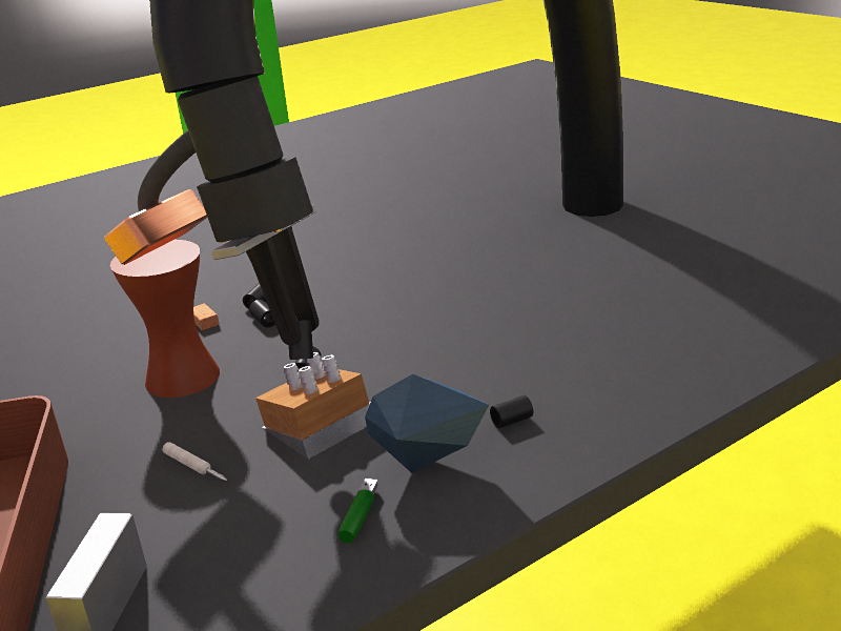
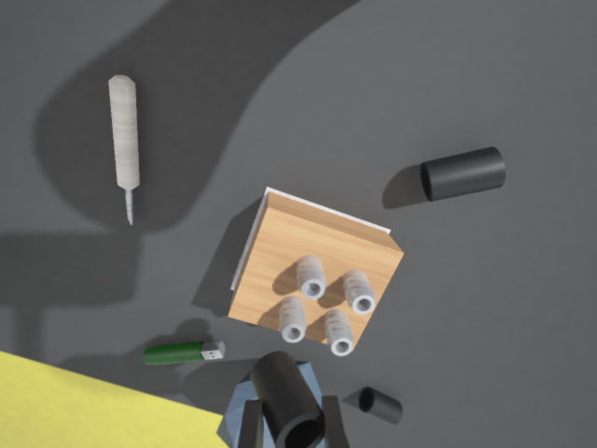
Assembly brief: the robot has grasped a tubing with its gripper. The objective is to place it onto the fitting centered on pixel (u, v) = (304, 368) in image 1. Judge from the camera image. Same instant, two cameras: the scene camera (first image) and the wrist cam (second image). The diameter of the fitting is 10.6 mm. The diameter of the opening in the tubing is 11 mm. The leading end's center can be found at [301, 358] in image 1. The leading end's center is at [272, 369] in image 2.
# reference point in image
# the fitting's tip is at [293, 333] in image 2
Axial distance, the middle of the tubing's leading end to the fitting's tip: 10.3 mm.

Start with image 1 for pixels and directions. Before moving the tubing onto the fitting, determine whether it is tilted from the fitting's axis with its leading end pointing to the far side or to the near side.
Near side

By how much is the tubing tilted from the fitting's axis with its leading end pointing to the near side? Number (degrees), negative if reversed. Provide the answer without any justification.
15

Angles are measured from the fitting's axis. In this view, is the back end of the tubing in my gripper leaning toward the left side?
No

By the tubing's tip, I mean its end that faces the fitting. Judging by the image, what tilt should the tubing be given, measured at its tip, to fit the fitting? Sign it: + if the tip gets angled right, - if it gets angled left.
13°

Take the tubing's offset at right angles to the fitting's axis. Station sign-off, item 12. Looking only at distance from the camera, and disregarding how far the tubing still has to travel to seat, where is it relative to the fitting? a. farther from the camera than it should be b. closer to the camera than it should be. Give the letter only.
b
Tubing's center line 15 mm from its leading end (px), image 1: [300, 336]
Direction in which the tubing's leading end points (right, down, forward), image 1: [0.07, 1.00, -0.01]
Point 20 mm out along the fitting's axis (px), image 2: [296, 376]
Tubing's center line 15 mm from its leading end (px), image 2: [288, 405]
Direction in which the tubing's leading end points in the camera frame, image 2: [-0.38, -0.31, 0.87]
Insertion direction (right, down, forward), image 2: [-0.05, -0.34, 0.94]
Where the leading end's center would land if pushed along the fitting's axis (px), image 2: [273, 348]
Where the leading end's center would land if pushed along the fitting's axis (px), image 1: [305, 373]

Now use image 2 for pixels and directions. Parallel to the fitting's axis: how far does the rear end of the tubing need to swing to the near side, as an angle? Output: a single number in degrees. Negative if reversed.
0
